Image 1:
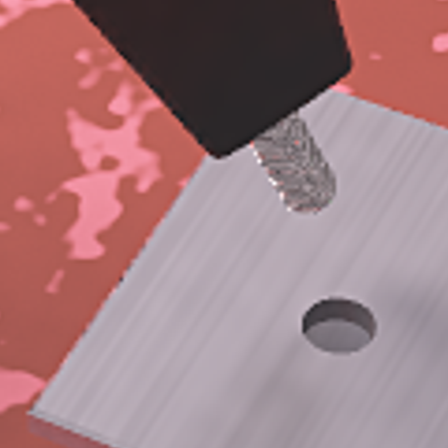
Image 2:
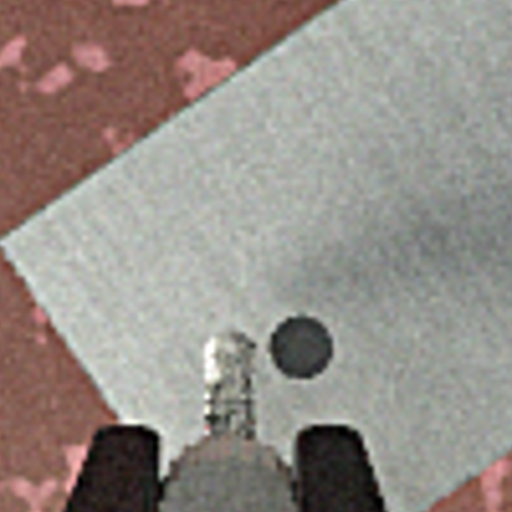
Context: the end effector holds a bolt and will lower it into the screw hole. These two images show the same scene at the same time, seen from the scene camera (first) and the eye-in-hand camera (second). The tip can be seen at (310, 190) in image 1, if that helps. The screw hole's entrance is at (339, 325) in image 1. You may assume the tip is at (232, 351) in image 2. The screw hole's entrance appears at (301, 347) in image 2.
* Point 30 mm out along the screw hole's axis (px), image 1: (363, 20)
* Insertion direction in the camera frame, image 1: [0.03, 0.66, 0.75]
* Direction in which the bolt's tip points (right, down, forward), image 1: [0.34, 0.42, 0.84]
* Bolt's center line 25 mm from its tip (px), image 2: (228, 505)
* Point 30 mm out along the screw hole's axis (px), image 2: (276, 362)
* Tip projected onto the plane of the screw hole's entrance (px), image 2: (242, 347)
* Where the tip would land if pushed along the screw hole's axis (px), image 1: (304, 280)

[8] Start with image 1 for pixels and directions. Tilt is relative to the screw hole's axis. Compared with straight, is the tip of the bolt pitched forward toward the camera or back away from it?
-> The tip is pitched back away from the camera.

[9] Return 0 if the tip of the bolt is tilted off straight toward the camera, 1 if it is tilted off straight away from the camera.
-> 1

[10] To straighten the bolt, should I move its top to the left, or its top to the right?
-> Top to the right

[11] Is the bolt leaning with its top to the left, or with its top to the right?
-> Top to the left

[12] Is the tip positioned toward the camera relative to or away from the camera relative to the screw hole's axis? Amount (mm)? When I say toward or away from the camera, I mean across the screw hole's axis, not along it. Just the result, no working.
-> Away, 4 mm

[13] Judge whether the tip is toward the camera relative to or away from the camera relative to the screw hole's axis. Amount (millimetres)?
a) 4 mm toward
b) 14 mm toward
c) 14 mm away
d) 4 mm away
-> d

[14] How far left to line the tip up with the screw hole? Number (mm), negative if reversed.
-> -3

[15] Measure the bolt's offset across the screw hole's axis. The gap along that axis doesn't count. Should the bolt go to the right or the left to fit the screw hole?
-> It should go to the right.

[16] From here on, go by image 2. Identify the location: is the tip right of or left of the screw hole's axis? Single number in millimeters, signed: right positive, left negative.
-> -5

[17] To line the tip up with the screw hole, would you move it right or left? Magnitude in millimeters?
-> Right, 5 mm

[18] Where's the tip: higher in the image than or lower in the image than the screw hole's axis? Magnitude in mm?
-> 0 mm
